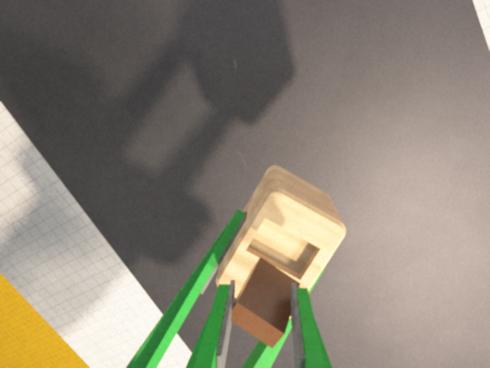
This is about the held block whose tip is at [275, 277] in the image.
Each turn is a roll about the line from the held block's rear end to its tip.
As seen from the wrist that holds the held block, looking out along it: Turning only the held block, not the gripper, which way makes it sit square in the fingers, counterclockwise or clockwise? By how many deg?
counterclockwise, 28°
